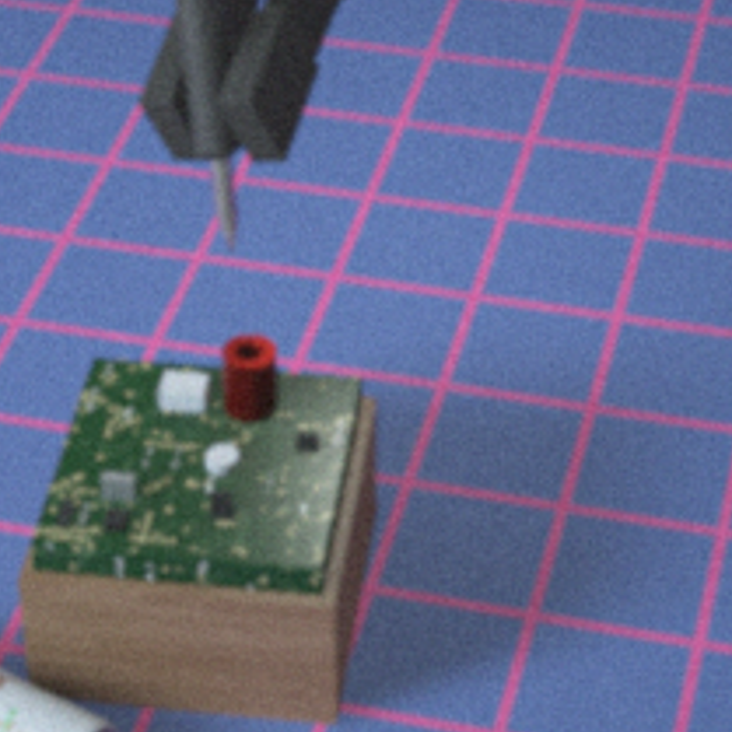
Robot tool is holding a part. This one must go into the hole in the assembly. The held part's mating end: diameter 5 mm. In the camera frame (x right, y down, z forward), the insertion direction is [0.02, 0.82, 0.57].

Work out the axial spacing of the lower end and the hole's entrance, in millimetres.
28.3 mm

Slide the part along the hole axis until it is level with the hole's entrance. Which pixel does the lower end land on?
(236, 351)

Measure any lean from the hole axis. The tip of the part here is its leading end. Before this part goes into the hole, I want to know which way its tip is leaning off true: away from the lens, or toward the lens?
Toward the lens

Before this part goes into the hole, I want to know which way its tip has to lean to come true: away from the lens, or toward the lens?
Away from the lens

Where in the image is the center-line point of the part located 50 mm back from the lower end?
(203, 32)

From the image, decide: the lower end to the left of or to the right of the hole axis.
left

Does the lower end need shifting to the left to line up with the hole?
no

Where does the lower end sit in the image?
(231, 251)

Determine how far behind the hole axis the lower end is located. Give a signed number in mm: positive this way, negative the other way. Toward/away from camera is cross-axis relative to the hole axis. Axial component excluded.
0.0

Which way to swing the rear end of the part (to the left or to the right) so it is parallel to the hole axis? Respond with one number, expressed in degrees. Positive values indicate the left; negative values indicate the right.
-4

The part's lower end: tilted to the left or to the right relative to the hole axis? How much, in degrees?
right, 4°

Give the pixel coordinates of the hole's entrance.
(249, 350)

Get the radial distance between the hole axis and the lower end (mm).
2.8 mm

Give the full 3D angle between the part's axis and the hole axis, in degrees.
20°
